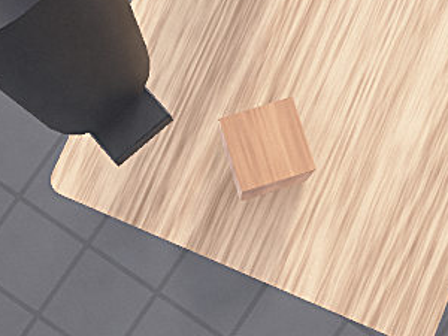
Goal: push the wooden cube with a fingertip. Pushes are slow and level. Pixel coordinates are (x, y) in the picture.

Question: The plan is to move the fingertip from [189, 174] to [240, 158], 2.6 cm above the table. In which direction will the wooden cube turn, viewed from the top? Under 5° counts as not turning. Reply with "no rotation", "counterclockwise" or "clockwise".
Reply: no rotation
